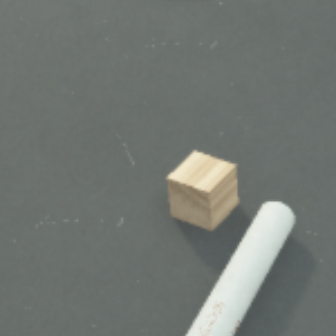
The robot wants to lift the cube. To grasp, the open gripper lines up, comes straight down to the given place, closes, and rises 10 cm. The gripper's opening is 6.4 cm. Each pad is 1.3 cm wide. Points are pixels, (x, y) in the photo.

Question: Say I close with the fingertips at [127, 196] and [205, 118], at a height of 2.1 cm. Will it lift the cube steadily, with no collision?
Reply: No.
